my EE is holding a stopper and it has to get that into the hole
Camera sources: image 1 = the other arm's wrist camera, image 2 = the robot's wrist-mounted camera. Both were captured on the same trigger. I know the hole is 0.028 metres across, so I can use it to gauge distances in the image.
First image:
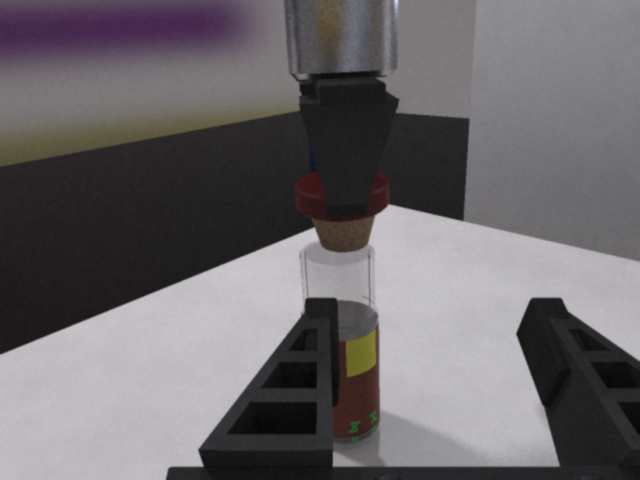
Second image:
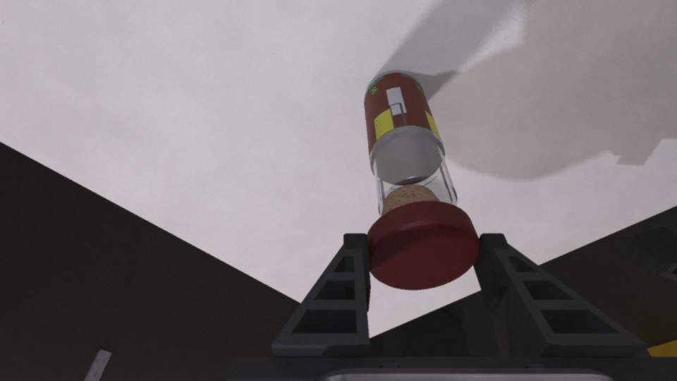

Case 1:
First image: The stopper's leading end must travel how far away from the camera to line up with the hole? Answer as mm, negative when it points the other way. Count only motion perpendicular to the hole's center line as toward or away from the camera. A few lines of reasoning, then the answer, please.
The first image: leading end at (344,241), hole at (336,251)
The second image: leading end at (409,203), hole at (417,206)
Let g be the gap along the axis, d the offset away from the first image's camera, and s the offset to the right in the first image
s ≈ 3.4 mm
In the first image it looks 4.1 mm out along the axis: 0.92 g + 0.4 d = 4.1
In the second image it looks -3.0 mm across the axis (right is positive): -0.94 d + 0.35 s = -3.0
Solving: g = 2.5 mm, d = 4.5 mm
Answer: -4.5

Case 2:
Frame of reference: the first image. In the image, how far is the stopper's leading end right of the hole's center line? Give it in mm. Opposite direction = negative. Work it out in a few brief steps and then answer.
Leading end at (344,241), hole at (336,251)
Gap along the axis ≈ 2.5 mm
Pushed straight in, it lands at (344,246)
Its miss has a component of 8.0 px right
Scale that way ≈ 2.31 px/mm
Offset = 8.0 / 2.31 = 3.5 mm
Answer: 3.5

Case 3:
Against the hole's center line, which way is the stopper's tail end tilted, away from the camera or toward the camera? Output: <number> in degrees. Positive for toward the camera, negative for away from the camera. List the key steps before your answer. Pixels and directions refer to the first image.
If it were straight, the stopper would be seen about 68° from end-on
It's seen about 65° from end-on
Its tail end leans 68 - 65 = 3° toward the camera, so its leading end points away from the camera
Answer: 3

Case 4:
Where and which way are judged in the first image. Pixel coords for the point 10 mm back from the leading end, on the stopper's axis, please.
(343,220)

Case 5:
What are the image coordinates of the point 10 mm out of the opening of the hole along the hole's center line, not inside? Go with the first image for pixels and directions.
(335,229)

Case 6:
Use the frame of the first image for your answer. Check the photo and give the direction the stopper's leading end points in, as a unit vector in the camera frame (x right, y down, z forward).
[0.06, 0.90, 0.42]

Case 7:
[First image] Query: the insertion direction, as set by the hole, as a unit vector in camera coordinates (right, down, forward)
[0.05, 0.92, 0.38]

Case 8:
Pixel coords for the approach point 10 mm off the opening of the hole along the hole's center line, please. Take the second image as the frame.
(421,224)

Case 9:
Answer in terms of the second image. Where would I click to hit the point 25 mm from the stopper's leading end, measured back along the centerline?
(422,254)

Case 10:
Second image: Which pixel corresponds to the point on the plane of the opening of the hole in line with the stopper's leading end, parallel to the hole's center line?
(408,199)

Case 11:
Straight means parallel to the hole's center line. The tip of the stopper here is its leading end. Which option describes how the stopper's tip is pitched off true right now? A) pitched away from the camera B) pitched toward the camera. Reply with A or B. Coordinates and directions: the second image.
B

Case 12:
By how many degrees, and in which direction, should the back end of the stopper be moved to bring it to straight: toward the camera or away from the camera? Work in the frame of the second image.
2°, toward the camera
